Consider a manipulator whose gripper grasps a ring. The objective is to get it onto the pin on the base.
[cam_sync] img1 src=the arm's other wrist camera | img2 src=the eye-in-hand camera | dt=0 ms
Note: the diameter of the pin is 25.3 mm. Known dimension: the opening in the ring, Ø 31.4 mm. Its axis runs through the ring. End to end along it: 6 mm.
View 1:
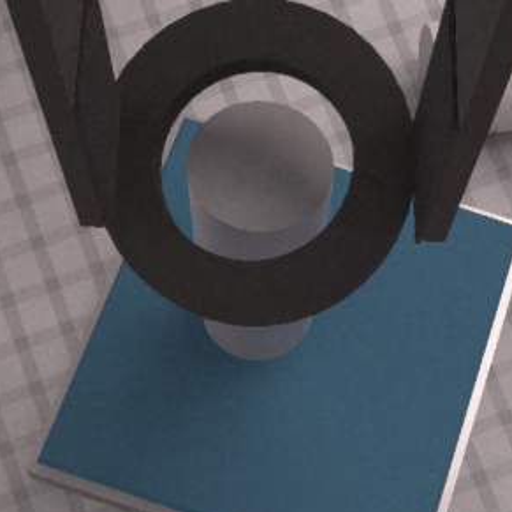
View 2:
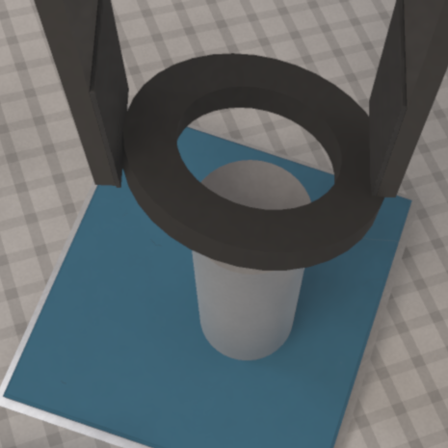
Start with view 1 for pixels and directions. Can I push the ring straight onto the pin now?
Not yet. Swing the ring's rear end 9° to the right and 15° away from the viewer, pivoting on its leading end. Move the ring 6.3 mm away from the viewer. Then guide it straight on.
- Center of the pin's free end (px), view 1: [260, 165]
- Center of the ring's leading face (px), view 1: [257, 169]
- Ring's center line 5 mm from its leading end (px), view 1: [252, 160]
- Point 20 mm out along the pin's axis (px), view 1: [262, 95]
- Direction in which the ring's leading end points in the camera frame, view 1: [0.09, 0.03, 1.00]
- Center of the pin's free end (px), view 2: [251, 216]
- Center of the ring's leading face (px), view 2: [255, 165]
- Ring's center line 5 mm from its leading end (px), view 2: [260, 147]
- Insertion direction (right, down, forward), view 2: [-0.06, 0.29, 0.96]
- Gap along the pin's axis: 9.1 mm
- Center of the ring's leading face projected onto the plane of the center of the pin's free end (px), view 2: [254, 188]
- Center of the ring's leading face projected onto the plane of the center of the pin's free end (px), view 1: [256, 197]

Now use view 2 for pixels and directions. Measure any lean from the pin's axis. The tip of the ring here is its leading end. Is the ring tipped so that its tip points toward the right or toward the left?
Its tip points toward the left.

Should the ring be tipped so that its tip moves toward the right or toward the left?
Its tip should move toward the right.
